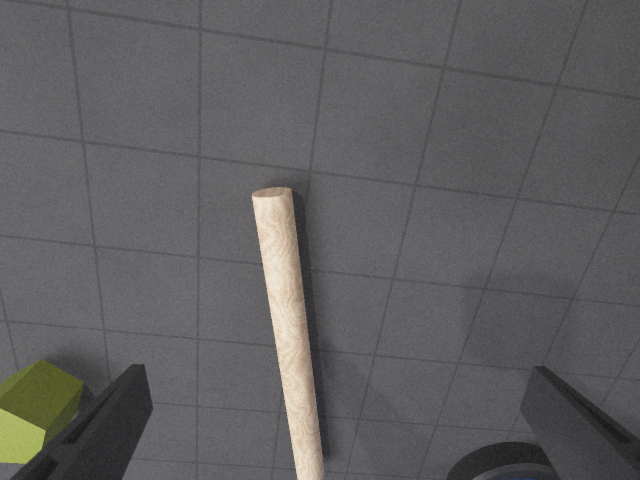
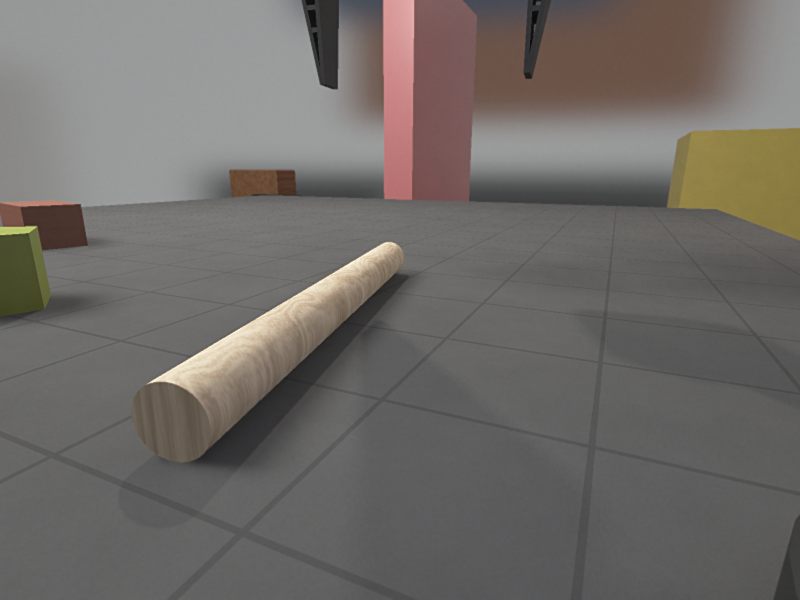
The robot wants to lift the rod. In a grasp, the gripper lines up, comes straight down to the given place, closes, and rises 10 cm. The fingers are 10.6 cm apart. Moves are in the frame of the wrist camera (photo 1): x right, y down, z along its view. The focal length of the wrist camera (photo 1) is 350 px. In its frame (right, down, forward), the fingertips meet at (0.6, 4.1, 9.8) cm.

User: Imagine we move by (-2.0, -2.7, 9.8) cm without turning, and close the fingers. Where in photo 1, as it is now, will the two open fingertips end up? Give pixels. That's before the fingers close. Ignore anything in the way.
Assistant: (199, 264) and (388, 267)

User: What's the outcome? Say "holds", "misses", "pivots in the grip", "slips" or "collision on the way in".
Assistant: holds

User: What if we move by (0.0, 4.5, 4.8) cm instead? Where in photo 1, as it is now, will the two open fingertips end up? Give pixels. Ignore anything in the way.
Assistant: (205, 447) and (459, 446)
